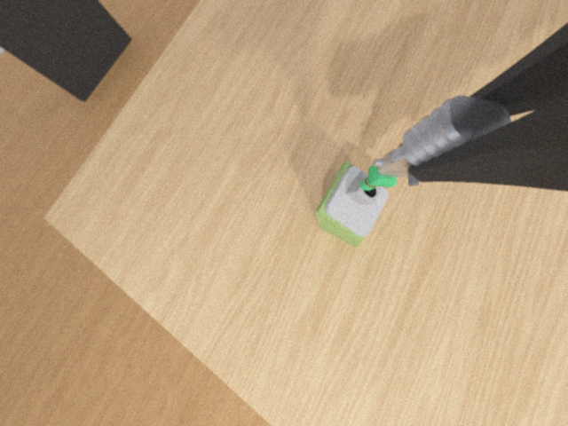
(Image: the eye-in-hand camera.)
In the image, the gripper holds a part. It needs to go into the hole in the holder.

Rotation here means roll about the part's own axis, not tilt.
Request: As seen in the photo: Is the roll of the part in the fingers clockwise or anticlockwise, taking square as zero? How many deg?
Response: 26° anticlockwise
